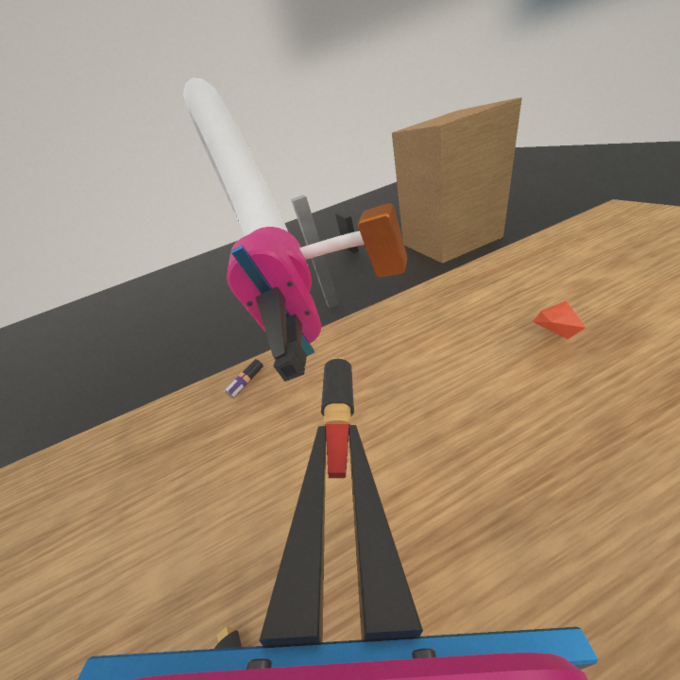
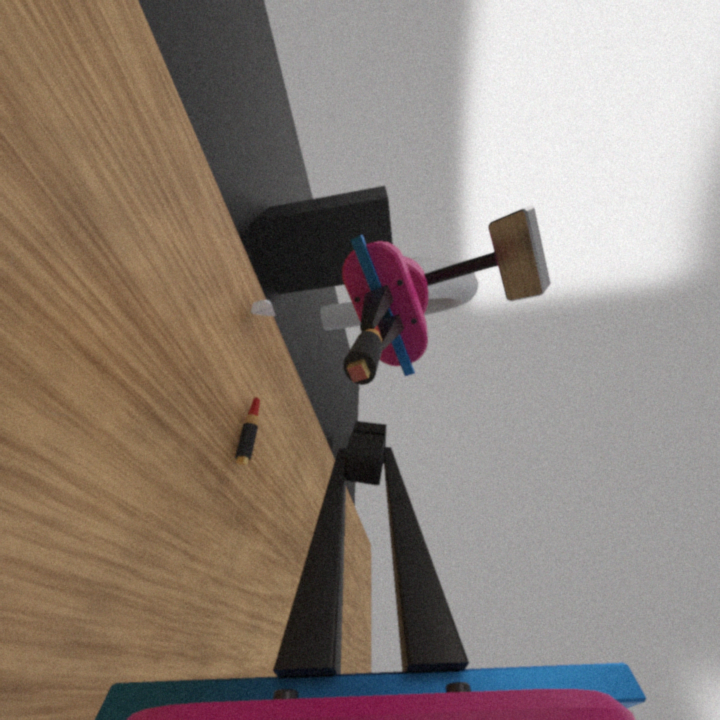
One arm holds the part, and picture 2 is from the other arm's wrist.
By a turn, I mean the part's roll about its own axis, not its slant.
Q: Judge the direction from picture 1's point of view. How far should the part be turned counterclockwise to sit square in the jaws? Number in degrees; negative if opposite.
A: 0
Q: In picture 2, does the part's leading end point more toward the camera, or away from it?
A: toward
